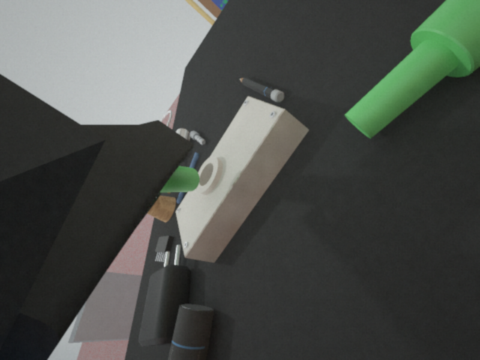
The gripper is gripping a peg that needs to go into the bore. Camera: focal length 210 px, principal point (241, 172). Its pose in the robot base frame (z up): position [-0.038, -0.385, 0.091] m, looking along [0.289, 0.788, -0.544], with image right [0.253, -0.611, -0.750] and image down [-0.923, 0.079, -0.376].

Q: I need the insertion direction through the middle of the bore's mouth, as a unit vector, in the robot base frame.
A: [0.00, 0.00, -1.00]
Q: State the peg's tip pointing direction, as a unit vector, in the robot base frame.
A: [0.30, 0.48, -0.83]
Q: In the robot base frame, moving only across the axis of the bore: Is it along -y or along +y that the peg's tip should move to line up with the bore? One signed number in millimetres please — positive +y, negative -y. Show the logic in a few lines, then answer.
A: Move down in the image ≈ -7.5 mm, along [-0.97, 0.23, 0.00]
Move farther from the camera ≈ 15.1 mm, along [0.23, 0.97, 0.00]
y: -7.5 × 0.23 + 15.1 × 0.97 = 12.9 mm
So: 12.9
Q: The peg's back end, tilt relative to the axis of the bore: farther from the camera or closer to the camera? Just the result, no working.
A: Closer
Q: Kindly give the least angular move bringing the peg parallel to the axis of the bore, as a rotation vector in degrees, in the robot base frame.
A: [-29, 18, 0]
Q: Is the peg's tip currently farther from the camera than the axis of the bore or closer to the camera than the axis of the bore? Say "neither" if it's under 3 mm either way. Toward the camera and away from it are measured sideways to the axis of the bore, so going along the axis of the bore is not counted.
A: Closer
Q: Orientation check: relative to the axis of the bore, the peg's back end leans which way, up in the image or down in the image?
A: Down
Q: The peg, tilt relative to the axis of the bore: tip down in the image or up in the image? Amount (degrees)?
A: 11° up
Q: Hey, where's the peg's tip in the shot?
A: (189, 179)
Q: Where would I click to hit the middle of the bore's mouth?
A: (206, 174)
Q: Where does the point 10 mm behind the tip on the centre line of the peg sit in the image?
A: (178, 179)
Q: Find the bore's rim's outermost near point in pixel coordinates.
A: (211, 176)
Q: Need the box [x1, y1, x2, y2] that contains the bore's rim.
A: [199, 162, 213, 185]
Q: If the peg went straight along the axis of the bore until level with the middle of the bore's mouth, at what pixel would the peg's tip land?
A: (210, 188)
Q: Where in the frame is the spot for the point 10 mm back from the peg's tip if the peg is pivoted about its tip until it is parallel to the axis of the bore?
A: (174, 173)
